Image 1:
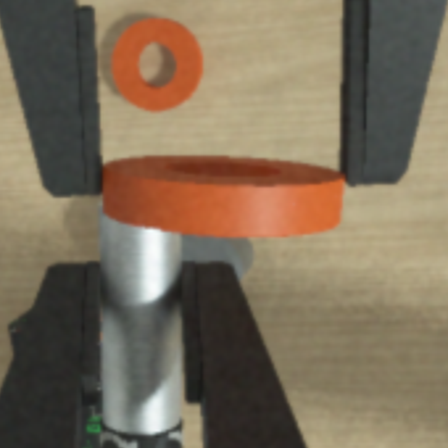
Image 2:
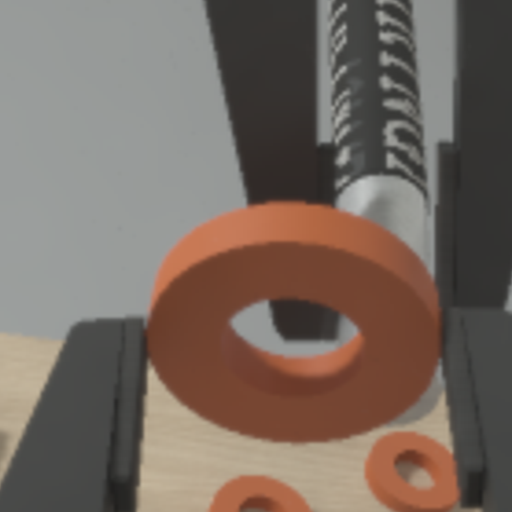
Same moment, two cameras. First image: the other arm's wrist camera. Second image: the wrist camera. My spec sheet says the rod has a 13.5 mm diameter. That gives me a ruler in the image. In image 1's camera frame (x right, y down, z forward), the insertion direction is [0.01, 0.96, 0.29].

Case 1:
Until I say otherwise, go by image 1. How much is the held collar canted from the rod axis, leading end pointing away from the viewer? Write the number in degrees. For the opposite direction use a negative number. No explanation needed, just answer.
-2.2
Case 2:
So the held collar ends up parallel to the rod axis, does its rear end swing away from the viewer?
no
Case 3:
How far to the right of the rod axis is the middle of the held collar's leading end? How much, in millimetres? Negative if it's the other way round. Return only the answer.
12.5
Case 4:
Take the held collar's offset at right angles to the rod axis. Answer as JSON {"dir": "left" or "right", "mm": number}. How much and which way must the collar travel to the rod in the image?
{"dir": "left", "mm": 12.5}
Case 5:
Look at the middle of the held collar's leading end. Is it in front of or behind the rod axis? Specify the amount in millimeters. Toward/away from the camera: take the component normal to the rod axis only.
15.6 mm in front
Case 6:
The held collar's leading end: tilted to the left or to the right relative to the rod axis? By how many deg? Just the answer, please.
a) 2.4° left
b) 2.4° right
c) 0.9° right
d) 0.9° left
a
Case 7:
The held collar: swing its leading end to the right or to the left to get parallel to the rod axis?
right
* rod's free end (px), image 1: [139, 202]
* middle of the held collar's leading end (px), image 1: [220, 215]
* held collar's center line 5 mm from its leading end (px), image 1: [222, 181]
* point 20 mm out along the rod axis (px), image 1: [138, 78]
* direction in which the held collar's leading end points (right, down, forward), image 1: [-0.03, 0.97, 0.25]
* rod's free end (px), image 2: [389, 392]
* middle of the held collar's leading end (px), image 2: [295, 309]
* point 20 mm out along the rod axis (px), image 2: [395, 511]
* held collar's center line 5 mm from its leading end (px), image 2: [293, 338]
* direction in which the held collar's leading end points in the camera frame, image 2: [0.05, -0.71, 0.70]
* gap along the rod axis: 1.1 mm
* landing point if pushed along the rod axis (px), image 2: [295, 302]
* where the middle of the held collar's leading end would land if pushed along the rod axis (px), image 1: [220, 223]
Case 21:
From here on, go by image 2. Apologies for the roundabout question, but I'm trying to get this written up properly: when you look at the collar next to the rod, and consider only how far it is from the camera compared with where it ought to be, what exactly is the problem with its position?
It's too close to the camera
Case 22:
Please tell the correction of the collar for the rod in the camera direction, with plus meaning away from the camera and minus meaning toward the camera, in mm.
+16.2 mm
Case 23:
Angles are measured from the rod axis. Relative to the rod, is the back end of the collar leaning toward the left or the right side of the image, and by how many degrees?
Toward the left side, 2.6 degrees
